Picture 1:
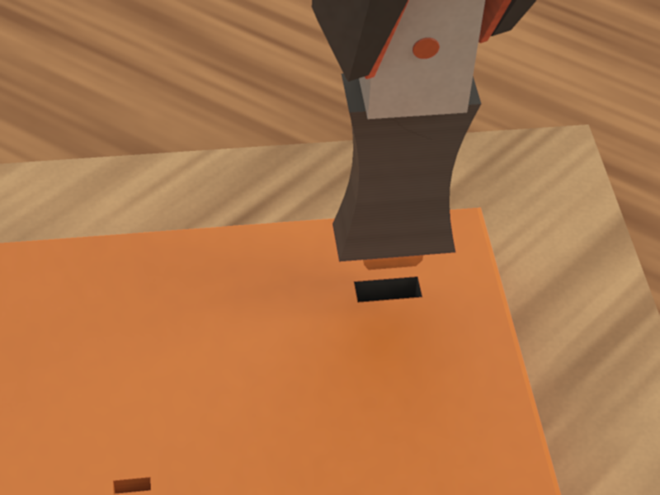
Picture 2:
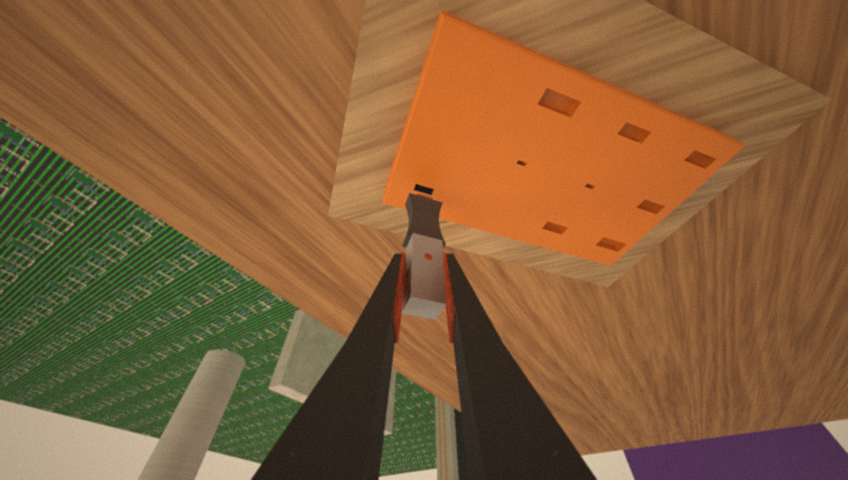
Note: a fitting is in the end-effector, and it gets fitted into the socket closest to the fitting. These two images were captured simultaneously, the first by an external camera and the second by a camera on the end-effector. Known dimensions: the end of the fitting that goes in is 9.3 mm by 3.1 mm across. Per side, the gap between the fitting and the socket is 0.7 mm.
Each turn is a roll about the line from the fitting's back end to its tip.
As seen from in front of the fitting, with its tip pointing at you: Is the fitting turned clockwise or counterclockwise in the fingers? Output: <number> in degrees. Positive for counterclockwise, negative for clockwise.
19
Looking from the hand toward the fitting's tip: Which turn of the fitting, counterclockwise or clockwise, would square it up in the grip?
counterclockwise
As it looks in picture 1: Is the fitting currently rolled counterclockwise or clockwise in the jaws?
clockwise
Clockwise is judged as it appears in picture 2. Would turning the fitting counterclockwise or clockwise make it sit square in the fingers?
counterclockwise
